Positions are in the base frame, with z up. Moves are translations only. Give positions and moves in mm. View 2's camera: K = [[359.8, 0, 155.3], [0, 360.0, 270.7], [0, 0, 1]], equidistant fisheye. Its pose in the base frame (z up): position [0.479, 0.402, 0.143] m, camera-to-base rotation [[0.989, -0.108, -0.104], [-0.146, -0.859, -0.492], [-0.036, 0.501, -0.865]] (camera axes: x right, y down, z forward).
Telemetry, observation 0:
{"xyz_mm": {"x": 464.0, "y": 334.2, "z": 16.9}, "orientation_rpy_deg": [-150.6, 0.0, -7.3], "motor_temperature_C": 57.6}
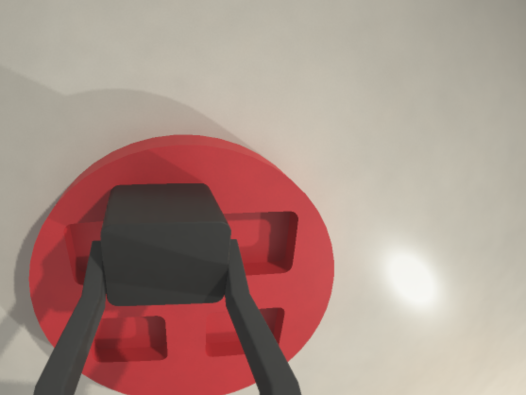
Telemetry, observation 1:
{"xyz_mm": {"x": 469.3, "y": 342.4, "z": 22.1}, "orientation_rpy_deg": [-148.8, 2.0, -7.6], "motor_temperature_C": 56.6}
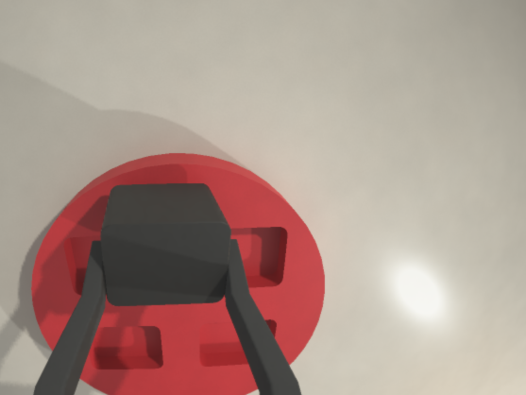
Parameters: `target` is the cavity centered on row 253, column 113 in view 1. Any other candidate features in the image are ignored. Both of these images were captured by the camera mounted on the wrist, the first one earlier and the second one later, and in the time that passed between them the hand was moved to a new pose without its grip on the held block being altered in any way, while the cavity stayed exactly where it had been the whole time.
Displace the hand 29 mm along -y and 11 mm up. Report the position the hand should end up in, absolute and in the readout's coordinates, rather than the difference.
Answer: {"x": 469.3, "y": 313.4, "z": 33.1}
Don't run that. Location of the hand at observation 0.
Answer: {"x": 464.0, "y": 334.2, "z": 16.9}
